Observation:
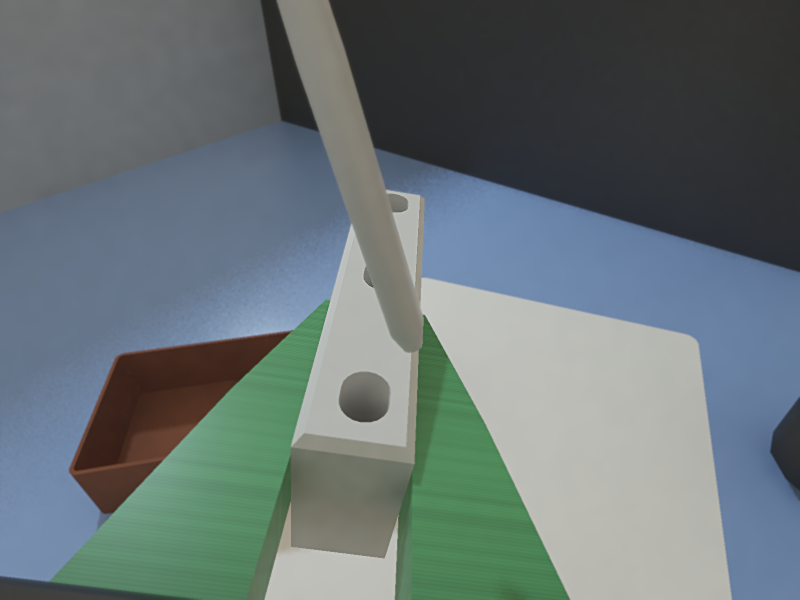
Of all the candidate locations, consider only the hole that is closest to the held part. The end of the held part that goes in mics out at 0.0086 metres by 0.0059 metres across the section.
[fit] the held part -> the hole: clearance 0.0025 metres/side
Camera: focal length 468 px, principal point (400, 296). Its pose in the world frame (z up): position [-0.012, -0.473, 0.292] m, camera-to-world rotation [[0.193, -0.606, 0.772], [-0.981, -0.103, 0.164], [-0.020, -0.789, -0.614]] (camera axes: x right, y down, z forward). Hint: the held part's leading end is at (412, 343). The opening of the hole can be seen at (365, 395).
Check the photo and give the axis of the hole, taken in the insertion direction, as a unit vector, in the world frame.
[0.00, 0.17, -0.99]

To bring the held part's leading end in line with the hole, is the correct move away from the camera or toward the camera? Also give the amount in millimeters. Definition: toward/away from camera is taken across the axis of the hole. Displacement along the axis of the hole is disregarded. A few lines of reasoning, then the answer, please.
Leading end at (412, 343), hole at (365, 395)
Gap along the axis ≈ 21.3 mm
Pushed straight in, it lands at (395, 414)
Its miss has a component of 12.6 px toward the camera
Scale that way ≈ 3.87 px/mm
Offset = 12.6 / 3.87 = 3.3 mm
Final answer: away, 3.3 mm

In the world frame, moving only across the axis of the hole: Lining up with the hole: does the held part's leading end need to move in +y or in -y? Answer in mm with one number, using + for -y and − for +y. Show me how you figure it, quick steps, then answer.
Move right ≈ -7.1 mm, along [0.07, -0.98, -0.17]
Move away from the camera ≈ 3.3 mm, along [1.00, 0.07, 0.01]
y: -7.1 × -0.98 + 3.3 × 0.07 = 7.2 mm
Final answer: -7.2

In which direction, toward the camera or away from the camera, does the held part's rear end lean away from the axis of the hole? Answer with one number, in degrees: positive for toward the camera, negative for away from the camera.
-7

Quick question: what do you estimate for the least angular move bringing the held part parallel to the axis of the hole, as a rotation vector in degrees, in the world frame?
[25, -5, -1]

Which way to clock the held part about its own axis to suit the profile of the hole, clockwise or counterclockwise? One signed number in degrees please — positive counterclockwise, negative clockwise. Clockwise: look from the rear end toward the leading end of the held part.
0

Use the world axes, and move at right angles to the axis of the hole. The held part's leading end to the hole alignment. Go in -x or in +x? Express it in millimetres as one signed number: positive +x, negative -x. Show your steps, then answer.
Move right ≈ -7.1 mm, along [0.07, -0.98, -0.17]
Move away from the camera ≈ 3.3 mm, along [1.00, 0.07, 0.01]
x: -7.1 × 0.07 + 3.3 × 1.0 = 2.8 mm
Final answer: 2.8

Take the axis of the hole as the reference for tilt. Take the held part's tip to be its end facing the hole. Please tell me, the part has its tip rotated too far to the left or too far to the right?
Too far to the right.
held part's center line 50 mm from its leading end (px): (314, 36)
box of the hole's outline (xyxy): [338, 371, 390, 422]
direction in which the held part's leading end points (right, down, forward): [0.26, 0.83, 0.49]
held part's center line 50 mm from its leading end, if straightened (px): (486, 32)
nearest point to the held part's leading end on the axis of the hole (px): (376, 323)
